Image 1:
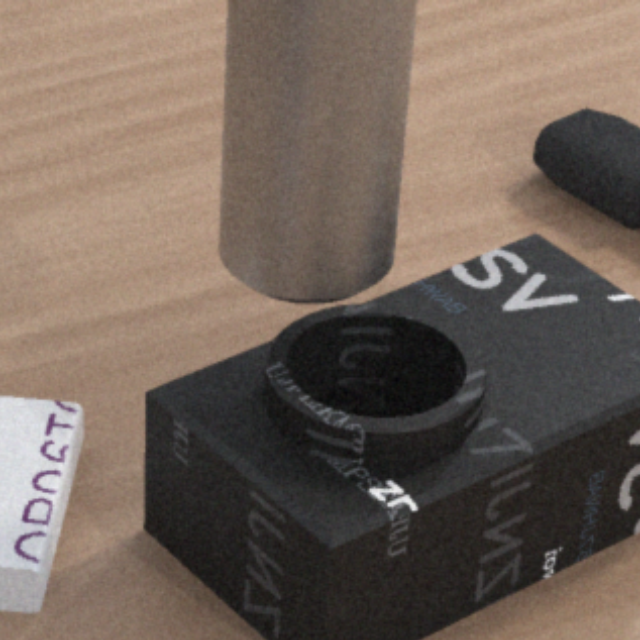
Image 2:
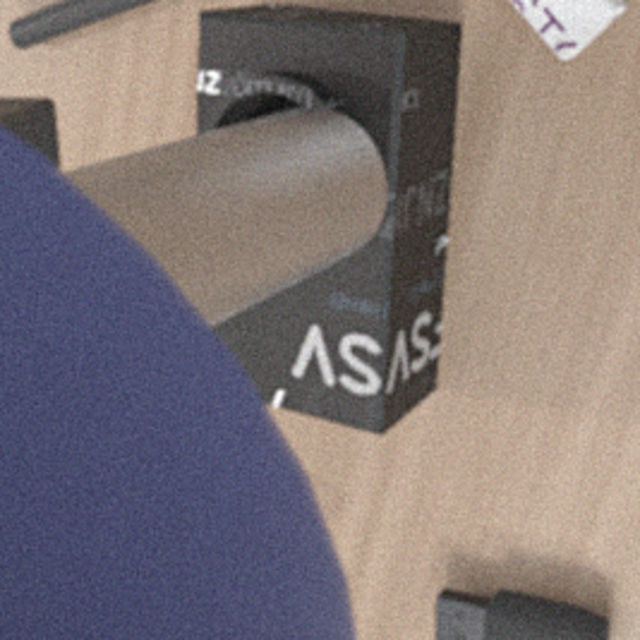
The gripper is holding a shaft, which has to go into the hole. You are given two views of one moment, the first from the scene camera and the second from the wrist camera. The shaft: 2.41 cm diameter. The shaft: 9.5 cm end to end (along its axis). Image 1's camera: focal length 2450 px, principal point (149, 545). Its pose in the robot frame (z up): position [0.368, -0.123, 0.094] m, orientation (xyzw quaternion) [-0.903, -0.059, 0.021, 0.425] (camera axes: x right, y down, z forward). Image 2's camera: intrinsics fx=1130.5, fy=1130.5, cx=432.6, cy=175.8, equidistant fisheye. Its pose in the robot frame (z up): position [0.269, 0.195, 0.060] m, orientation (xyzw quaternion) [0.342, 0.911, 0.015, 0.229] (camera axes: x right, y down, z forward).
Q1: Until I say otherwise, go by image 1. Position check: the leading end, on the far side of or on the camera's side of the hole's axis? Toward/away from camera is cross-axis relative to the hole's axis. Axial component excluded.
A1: far side
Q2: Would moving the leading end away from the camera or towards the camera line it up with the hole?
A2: towards
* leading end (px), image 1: (305, 263)
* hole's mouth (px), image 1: (376, 364)
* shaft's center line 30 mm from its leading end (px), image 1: (318, 68)
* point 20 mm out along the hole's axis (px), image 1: (387, 238)
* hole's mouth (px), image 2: (269, 162)
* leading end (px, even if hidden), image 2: (323, 181)
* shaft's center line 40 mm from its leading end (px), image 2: (170, 240)
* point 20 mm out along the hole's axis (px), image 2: (200, 185)
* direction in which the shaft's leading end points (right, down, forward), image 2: [0.41, -0.18, 0.90]
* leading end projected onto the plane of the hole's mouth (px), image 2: (348, 171)
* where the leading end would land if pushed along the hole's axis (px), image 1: (302, 312)
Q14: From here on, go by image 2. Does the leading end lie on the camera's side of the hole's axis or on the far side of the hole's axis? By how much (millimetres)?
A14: camera's side, 14.2 mm
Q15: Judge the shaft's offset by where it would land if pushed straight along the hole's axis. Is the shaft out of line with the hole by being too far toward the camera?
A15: Yes
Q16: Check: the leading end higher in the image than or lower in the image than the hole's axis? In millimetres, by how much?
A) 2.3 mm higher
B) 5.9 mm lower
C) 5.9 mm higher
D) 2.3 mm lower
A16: B
